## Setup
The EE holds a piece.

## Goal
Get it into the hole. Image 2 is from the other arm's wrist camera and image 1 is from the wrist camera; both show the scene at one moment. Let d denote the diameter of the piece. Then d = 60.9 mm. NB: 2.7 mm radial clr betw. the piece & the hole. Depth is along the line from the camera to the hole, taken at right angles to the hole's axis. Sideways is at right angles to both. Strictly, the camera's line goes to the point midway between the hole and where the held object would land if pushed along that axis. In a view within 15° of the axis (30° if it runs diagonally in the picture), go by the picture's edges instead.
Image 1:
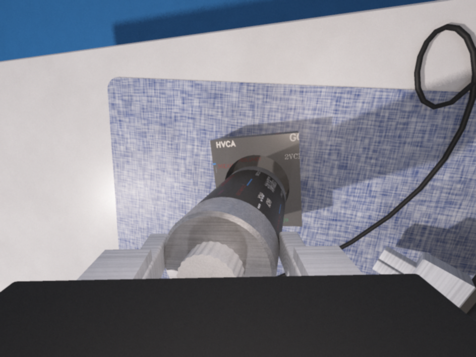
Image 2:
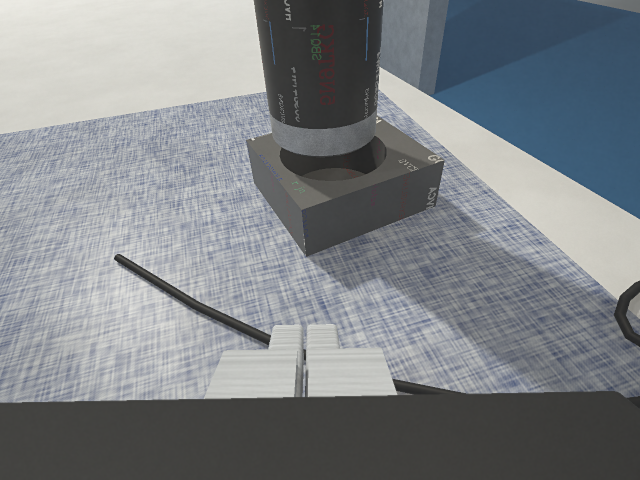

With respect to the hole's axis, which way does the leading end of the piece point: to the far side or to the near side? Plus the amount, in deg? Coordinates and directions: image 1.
0°
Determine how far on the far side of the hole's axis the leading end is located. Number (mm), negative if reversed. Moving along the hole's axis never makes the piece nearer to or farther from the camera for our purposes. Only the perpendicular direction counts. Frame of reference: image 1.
5
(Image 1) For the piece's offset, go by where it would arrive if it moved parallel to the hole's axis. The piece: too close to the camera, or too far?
Too far
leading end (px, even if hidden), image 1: [253, 196]
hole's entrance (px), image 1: [255, 187]
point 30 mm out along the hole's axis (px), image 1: [250, 196]
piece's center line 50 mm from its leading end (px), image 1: [242, 217]
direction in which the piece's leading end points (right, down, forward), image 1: [0.25, -0.25, 0.94]
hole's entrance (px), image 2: [332, 150]
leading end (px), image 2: [324, 132]
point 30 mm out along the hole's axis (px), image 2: [331, 103]
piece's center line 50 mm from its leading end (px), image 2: [320, 40]
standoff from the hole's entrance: 14 mm
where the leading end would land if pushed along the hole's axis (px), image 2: [324, 153]
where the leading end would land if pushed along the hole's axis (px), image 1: [255, 192]
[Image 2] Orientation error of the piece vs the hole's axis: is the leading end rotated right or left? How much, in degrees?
0°
